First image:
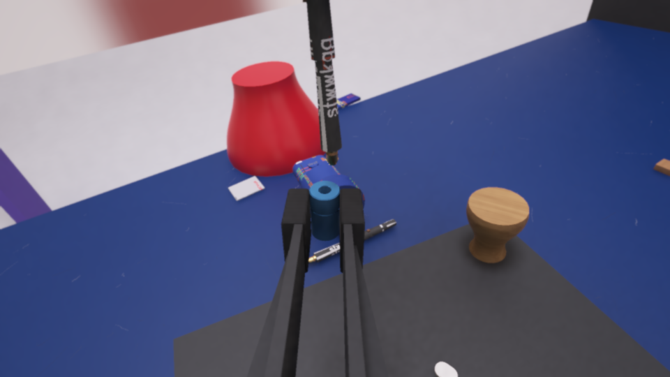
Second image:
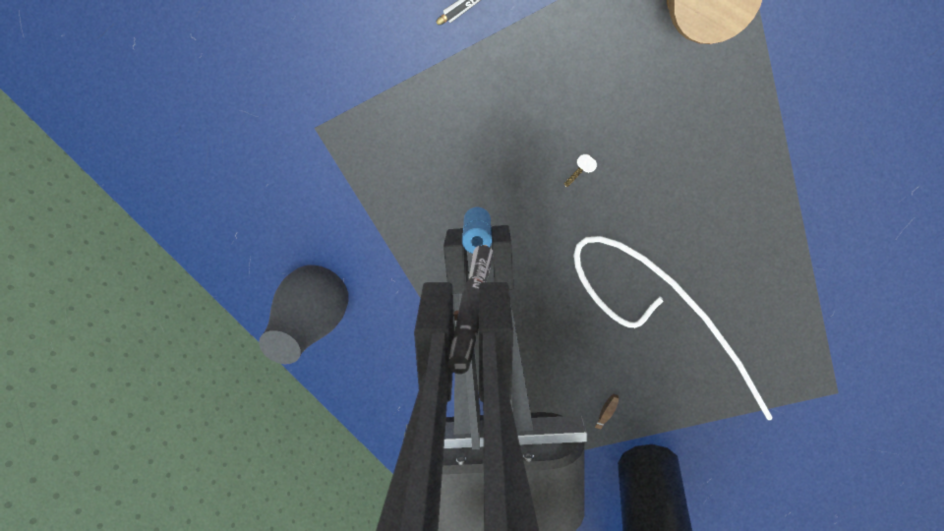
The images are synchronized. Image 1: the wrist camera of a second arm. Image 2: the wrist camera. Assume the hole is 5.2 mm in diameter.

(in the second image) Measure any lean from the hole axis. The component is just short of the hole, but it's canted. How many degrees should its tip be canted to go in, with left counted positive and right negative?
+5°
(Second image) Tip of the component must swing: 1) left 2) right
1
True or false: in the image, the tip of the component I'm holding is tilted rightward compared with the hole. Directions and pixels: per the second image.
True
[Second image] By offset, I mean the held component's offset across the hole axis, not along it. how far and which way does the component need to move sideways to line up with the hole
3.2 mm left
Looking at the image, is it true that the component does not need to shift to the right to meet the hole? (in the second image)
Yes
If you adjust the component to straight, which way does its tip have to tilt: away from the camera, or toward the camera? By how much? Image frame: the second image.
Toward the camera, 7 degrees
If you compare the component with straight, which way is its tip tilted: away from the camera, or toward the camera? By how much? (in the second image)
Away from the camera, 7 degrees
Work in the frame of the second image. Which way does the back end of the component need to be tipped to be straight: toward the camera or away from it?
The back end needs to be tipped away from the camera.
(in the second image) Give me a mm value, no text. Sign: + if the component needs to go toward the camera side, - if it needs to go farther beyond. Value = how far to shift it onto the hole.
-2.5
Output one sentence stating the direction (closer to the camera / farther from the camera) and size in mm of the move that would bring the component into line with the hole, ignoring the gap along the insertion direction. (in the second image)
Move it 2.5 mm farther from the camera.
